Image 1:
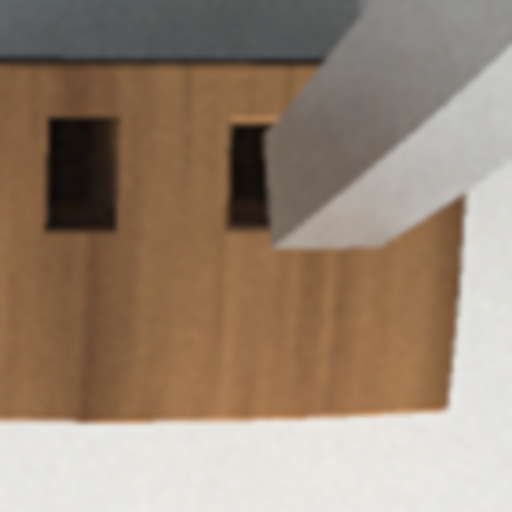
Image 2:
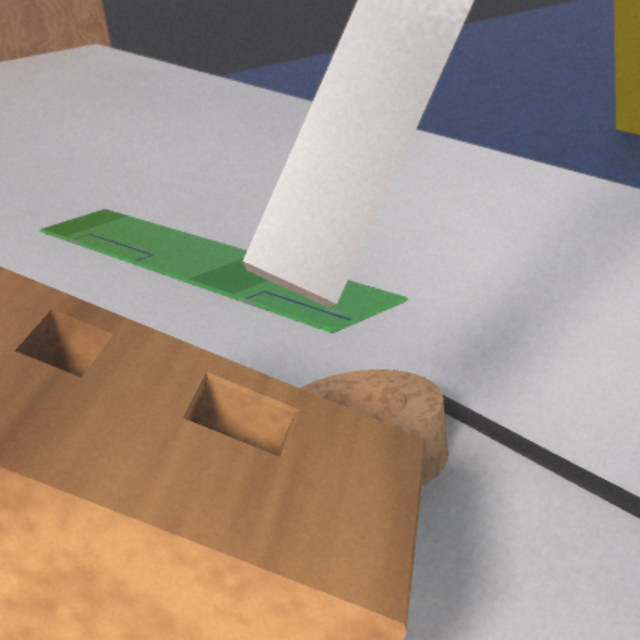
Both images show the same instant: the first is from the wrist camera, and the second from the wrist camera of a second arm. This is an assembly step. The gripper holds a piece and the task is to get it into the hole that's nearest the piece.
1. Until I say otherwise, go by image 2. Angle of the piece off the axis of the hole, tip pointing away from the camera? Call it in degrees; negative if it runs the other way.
-21
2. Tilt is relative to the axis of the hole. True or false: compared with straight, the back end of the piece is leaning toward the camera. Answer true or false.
false
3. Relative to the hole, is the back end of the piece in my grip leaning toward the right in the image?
Yes
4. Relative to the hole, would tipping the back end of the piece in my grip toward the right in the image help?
No
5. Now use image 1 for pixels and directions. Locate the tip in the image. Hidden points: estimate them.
(320, 192)
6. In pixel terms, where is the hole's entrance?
(280, 174)
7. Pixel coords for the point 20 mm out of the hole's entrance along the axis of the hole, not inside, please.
(320, 187)
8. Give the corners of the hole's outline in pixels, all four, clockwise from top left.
(232, 122), (330, 122), (326, 226), (229, 227)
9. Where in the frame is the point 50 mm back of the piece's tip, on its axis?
(496, 31)
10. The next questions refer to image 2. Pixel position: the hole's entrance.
(243, 413)
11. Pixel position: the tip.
(288, 287)
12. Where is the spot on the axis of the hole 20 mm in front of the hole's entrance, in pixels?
(287, 305)
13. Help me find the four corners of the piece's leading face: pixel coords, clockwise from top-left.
(247, 270), (251, 269), (325, 303), (327, 307)
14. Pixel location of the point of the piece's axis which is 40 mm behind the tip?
(401, 32)
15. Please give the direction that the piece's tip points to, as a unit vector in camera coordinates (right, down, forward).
[-0.42, 0.90, 0.10]
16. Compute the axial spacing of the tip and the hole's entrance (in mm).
23 mm
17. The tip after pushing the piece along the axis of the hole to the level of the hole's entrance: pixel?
(237, 412)
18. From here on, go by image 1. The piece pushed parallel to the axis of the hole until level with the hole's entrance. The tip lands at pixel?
(274, 177)
